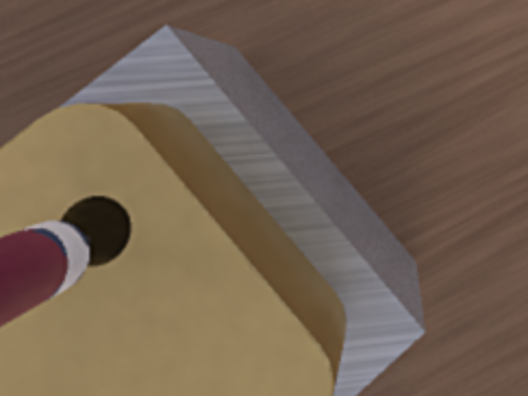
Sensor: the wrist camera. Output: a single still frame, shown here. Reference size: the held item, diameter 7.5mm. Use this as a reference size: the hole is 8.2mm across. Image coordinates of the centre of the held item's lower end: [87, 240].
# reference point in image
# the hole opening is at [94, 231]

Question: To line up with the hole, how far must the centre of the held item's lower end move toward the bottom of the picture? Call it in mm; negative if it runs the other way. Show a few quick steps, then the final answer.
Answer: Leading end at [87, 240], hole at [94, 231]
Gap along the axis ≈ 1.1 mm
Pushed straight in, it lands at [89, 239]
Its miss has a component of 8.3 px toward the bottom of the picture
Scale that way ≈ 8.73 px/mm
Offset = 8.3 / 8.73 = 1.0 mm
=> -1.0
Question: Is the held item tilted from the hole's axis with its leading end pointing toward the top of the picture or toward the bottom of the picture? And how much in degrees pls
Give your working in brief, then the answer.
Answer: Leading end at [87, 240]
30 mm back along its center line: [16, 272]
If it were straight, that would be at [16, 272]
The difference has a component of 0.0 px toward the top of the picture
At about 10.88 px/mm, that's 0.0 / 10.88 = 0.0 mm
Its tail end leans asin(0.0 / 30) = 0° that way
=> 0 degrees
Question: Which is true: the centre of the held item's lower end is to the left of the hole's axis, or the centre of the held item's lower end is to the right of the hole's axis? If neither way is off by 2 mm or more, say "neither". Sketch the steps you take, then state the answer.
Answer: Leading end at [87, 240], hole at [94, 231]
Gap along the axis ≈ 1.1 mm
Pushed straight in, it lands at [89, 239]
Its miss has a component of 4.5 px to the left
Scale that way ≈ 9.02 px/mm
Offset = 4.5 / 9.02 = 0.5 mm
=> neither
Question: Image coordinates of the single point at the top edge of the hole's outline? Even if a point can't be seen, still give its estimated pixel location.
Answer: [97, 195]
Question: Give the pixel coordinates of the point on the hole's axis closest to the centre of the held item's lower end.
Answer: [92, 232]
